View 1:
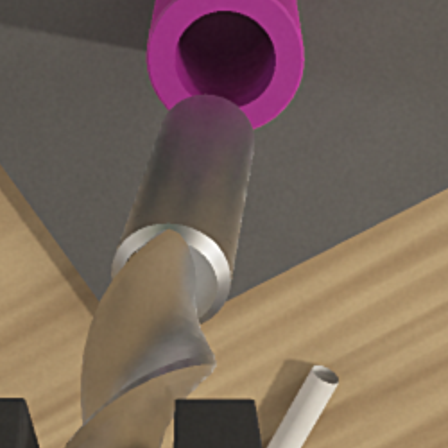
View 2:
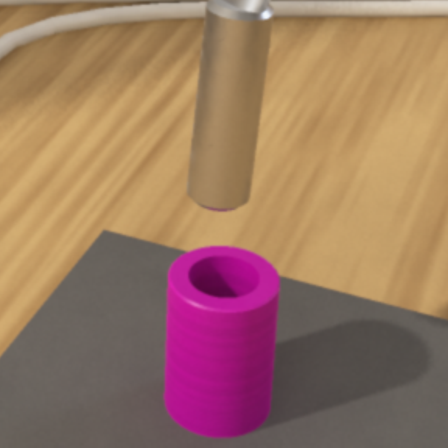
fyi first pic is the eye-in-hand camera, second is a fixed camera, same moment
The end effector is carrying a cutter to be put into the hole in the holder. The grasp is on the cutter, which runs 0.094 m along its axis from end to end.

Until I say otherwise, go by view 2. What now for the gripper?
Swing the cutter's back end 3.4 deg to the left and 3.0 deg nearer to the camera, pivoting on its leading end. Shift the cutter 2.1 mm to the right and 5.8 mm nearer to the camera. Then slide it straight in.
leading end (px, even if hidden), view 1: (207, 136)
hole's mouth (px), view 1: (225, 60)
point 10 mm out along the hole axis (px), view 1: (224, 84)
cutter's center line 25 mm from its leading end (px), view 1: (187, 214)
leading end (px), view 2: (217, 198)
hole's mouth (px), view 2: (224, 276)
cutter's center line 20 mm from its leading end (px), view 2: (228, 108)
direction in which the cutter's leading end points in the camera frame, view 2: [-0.05, 0.91, 0.42]
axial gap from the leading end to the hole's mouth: 14.8 mm
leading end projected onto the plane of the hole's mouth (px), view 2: (214, 259)
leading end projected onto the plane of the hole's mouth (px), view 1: (209, 99)
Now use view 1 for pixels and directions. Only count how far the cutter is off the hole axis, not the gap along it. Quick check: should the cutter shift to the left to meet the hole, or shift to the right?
It should shift to the right.
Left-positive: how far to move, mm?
-2.1 mm
